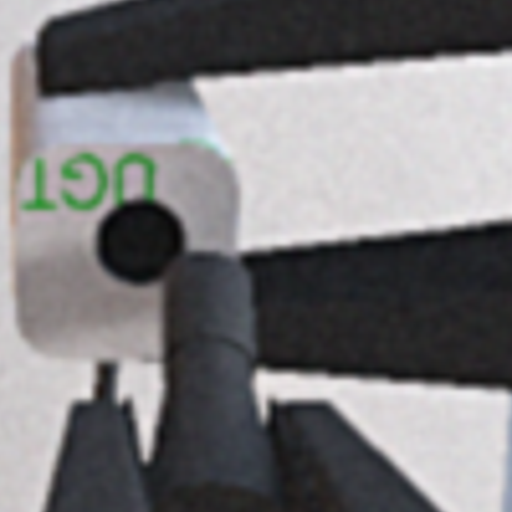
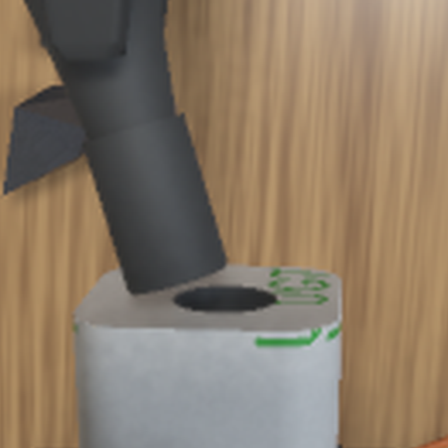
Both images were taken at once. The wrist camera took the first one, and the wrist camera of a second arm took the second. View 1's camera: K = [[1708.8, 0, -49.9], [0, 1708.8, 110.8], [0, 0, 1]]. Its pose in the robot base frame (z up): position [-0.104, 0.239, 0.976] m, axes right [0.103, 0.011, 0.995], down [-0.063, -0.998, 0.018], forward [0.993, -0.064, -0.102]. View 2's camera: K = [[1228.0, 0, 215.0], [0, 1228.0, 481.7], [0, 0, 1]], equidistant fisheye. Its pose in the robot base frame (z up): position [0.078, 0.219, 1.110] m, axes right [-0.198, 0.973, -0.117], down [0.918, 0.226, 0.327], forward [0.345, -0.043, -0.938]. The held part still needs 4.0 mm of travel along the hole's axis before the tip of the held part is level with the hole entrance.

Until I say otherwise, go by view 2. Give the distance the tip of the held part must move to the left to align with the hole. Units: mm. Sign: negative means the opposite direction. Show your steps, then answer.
Leading end at (178, 279), hole at (224, 298)
Gap along the axis ≈ 4.0 mm
Pushed straight in, it lands at (179, 316)
Its miss has a component of 45.8 px to the left
Scale that way ≈ 9.36 px/mm
Offset = 45.8 / 9.36 = 4.9 mm
Answer: -4.9
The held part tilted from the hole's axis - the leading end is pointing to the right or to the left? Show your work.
Leading end at (178, 279)
20 mm back along its center line: (122, 94)
If it were straight, that would be at (175, 86)
The difference has a component of 54.3 px to the left
At about 9.98 px/mm, that's 54.3 / 9.98 = 5.4 mm
Its back end leans asin(5.4 / 20) = 16° that way, so its leading end points to the right
Answer: right
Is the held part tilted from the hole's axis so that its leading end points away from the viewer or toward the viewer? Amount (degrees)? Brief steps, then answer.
If it were straight, the held part would be seen about 76° from end-on
It's seen about 84° from end-on
Its back end leans 84 - 76 = 8° away from the viewer, so its leading end points toward the viewer
Answer: toward, 8 degrees
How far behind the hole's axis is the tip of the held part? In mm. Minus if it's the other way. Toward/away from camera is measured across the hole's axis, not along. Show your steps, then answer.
View 2: leading end at (178, 279), hole at (224, 298)
View 1: leading end at (205, 284), hole at (140, 242)
Let g be the gap along the axis, d the offset away from view 2's camera, and s the offset to the right in view 2
s ≈ -4.9 mm
In view 2 it looks 2.0 mm out along the axis: 0.96 g + 0.26 d = 2.0
In view 1 it looks 6.4 mm across the axis (right is positive): -0.99 d + 0.12 s = 6.4
Solving: g = 4.0 mm, d = -7.1 mm
Answer: -7.1
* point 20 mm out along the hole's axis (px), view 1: (155, 302)
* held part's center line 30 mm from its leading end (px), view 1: (210, 456)
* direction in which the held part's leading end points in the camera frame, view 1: [0.11, -0.52, 0.85]
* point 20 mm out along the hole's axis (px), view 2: (223, 117)
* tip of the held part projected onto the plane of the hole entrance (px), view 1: (201, 272)
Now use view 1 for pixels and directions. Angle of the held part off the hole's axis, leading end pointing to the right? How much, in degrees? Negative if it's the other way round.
+10
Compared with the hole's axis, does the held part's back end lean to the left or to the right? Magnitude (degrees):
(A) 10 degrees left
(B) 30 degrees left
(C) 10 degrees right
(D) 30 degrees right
A
